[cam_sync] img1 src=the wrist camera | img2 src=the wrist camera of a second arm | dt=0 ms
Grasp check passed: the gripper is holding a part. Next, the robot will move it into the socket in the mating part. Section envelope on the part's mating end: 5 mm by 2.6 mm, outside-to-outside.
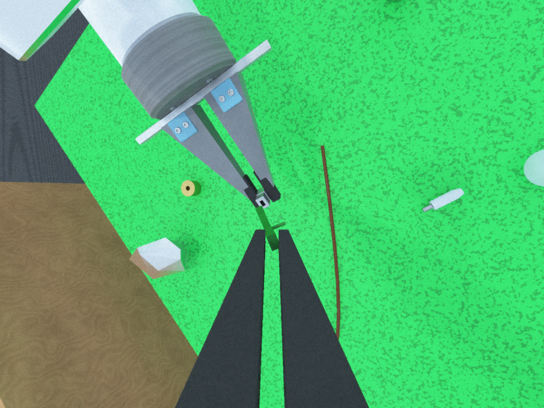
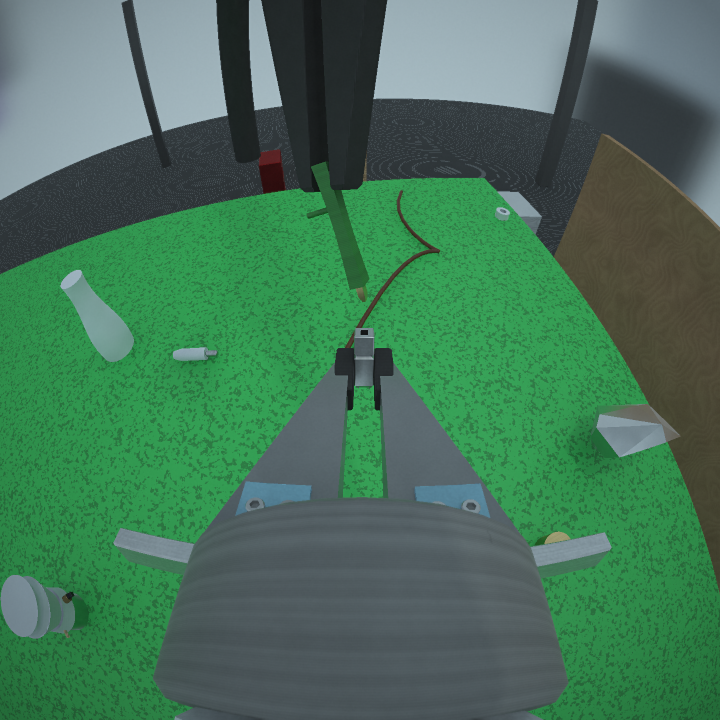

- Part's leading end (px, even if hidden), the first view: (259, 209)
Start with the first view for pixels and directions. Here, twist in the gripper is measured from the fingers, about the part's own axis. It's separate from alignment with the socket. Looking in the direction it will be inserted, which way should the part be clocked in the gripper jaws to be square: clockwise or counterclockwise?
Clockwise
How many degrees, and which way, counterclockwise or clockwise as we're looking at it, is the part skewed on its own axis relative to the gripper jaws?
19.6 degrees counterclockwise
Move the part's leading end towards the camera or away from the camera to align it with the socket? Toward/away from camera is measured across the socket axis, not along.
Away
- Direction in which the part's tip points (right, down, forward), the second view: [0.28, 0.86, 0.42]
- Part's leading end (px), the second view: (364, 300)
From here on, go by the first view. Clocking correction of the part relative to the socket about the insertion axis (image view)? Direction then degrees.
CCW 13.0 deg
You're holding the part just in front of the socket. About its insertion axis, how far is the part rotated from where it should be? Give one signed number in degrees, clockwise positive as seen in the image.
+13.0°
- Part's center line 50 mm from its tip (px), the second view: (326, 175)
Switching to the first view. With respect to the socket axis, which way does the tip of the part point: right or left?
Left
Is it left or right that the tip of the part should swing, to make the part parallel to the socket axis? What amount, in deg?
Right, 12.0°
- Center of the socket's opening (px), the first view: (262, 203)
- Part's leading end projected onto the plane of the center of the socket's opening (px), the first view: (260, 201)
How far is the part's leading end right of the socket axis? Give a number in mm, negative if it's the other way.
-2
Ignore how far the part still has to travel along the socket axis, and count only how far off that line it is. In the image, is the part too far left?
Yes
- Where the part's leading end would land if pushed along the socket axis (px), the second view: (364, 334)
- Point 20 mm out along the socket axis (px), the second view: (364, 284)
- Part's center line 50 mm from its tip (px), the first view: (272, 238)
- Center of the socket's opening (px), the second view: (364, 332)
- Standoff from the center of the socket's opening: 14 mm
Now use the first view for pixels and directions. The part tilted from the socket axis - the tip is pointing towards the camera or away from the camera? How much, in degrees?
Away, 11.0°
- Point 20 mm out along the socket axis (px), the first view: (260, 215)
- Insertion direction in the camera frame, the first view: [0.04, -0.47, 0.88]
